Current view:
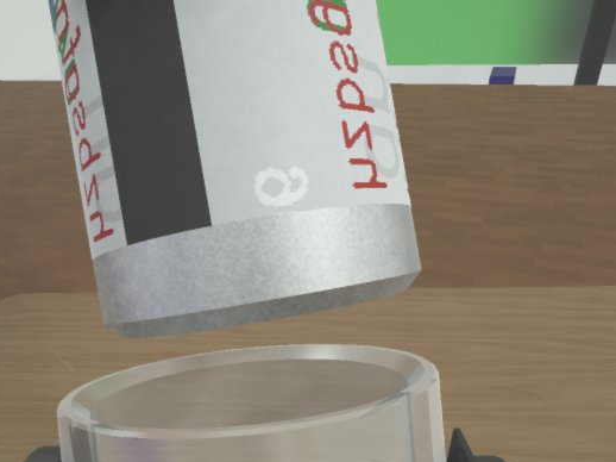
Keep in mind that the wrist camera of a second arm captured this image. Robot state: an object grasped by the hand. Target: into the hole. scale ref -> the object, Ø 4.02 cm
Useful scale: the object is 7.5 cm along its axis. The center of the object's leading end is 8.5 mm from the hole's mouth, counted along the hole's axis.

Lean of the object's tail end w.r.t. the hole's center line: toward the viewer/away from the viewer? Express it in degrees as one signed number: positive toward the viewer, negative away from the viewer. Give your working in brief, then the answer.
Leading end at [264, 310]
30 mm back along its center line: [226, 85]
If it were straight, that would be at [244, 80]
The difference has a component of 2.2 px away from the viewer
At about 2.96 px/mm, that's 2.2 / 2.96 = 0.7 mm
Its tail end leans asin(0.7 / 30) = 1° that way, so its leading end points toward the viewer
Final answer: -1
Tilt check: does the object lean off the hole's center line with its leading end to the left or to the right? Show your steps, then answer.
Leading end at [264, 310]
30 mm back along its center line: [226, 85]
If it were straight, that would be at [244, 80]
The difference has a component of 18.1 px to the left
At about 7.67 px/mm, that's 18.1 / 7.67 = 2.4 mm
Its tail end leans asin(2.4 / 30) = 5° that way, so its leading end points to the right
Final answer: right
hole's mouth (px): [249, 374]
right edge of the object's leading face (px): [399, 287]
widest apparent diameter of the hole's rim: 320 px
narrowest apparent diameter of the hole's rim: 67 px
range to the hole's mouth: 6.8 cm
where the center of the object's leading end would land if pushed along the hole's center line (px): [270, 375]
